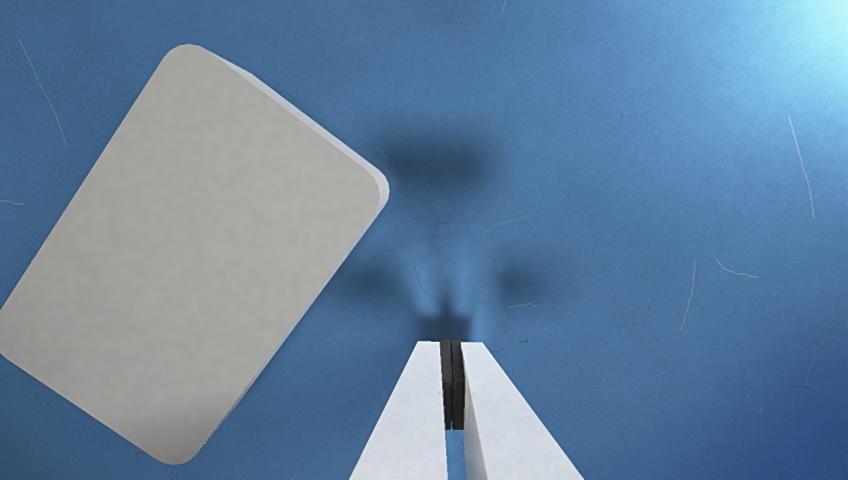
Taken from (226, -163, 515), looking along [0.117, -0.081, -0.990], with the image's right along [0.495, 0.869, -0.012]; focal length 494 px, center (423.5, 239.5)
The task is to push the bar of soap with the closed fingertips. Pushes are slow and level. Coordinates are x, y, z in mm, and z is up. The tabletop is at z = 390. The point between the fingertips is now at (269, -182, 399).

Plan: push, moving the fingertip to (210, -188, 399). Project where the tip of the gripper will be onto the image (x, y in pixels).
(300, 163)

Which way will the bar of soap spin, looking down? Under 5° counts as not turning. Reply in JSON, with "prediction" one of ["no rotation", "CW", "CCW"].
{"prediction": "CCW"}

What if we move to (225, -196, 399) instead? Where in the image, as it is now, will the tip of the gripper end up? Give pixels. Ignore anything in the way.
(304, 237)
